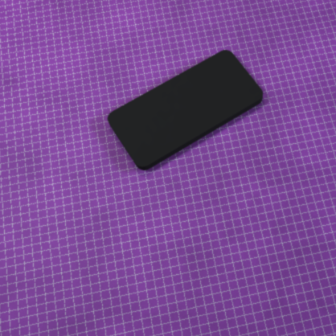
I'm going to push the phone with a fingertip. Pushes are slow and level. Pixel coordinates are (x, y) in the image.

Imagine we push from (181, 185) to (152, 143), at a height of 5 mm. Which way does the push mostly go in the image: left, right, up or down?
up

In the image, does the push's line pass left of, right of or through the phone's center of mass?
Left of it

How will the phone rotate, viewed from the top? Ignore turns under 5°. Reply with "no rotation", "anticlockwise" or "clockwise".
clockwise
